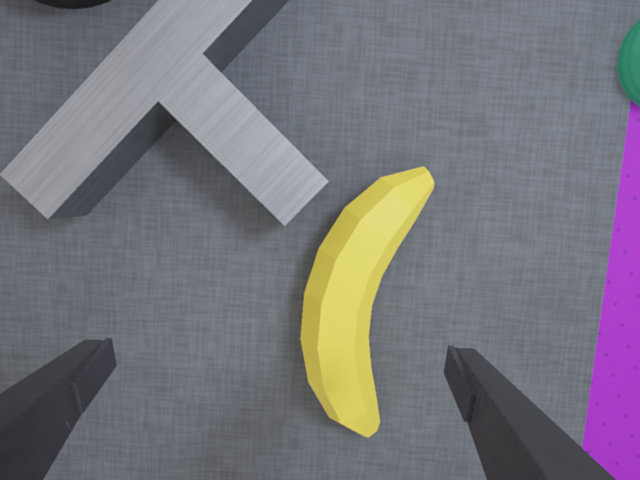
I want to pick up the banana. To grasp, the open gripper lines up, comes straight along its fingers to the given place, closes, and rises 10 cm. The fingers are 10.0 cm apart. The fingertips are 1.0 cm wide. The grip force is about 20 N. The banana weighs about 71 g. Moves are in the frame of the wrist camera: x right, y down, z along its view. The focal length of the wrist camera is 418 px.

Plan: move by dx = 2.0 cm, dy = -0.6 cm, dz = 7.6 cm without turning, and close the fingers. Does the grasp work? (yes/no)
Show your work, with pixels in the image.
Open fingertips: (234, 297) and (440, 302)
Their height above the table: 1.0 cm
Way in: clear.
The fingers overlap it by 2.0 cm from their tips.
Width at the pads: 3.3 cm
Once gripped, the pads press on it about 10° from head-on.
Weight: about 71 g
Center of mass: (352, 301)
The pads can hold that.
Answer: yes

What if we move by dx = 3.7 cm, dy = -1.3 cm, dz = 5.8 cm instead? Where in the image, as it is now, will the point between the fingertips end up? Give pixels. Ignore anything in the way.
(376, 289)

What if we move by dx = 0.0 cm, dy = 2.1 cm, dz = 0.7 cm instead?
(282, 416)
